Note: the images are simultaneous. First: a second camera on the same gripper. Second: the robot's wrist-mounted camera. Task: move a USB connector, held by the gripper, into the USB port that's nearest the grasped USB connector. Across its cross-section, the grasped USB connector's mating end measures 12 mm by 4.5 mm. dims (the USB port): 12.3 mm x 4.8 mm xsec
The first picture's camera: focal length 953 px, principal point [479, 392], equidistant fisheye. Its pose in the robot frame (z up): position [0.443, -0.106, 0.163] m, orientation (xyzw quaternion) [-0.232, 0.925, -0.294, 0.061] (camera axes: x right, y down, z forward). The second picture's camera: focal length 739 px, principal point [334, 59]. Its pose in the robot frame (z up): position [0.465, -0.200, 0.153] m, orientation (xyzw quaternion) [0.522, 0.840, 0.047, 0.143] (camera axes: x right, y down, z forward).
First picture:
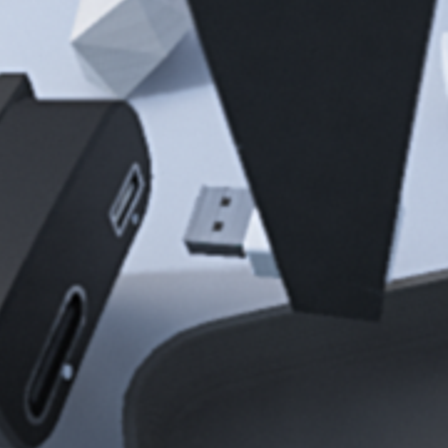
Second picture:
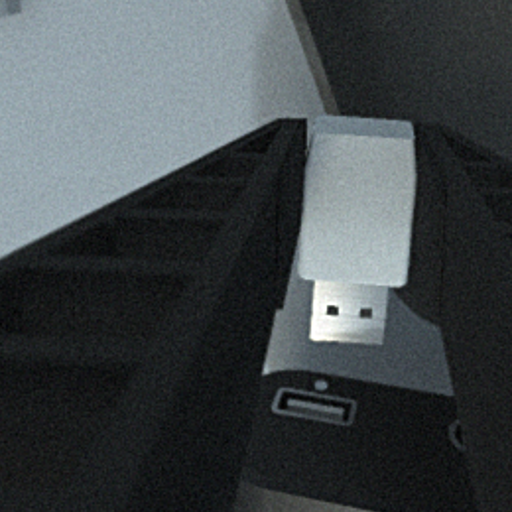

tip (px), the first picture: [194, 219]
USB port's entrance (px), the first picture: [127, 198]
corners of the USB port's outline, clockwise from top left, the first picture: [135, 166], [141, 185], [118, 232], [112, 213]
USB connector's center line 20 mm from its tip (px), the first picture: [303, 227]
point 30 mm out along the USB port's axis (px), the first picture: [282, 207]
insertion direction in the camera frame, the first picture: [-0.99, -0.10, 0.04]
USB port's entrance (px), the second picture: [314, 406]
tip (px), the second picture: [346, 334]
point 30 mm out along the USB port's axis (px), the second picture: [324, 245]
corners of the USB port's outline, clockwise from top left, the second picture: [283, 390], [352, 403], [347, 422], [275, 409]
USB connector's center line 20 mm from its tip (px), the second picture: [355, 223]
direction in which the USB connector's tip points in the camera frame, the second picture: [-0.07, 0.96, 0.26]
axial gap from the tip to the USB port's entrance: 15.0 mm
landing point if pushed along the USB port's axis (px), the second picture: [341, 413]
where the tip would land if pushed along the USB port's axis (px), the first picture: [117, 215]

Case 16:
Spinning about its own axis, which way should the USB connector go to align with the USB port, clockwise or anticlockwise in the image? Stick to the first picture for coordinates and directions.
It should go clockwise.

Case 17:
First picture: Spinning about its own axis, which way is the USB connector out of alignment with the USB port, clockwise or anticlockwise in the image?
It's out anticlockwise.

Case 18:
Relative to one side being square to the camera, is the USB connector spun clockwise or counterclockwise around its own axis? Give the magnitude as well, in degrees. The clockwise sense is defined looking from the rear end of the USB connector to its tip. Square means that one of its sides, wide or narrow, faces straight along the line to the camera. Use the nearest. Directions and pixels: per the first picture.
35 degrees clockwise

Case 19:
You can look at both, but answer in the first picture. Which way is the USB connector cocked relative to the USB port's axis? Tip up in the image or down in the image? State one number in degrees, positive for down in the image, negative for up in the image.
0

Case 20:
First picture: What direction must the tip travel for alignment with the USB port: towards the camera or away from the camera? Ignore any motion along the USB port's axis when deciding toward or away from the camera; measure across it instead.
away

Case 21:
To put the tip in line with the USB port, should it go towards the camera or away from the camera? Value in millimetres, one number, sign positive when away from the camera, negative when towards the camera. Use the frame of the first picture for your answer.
3.6
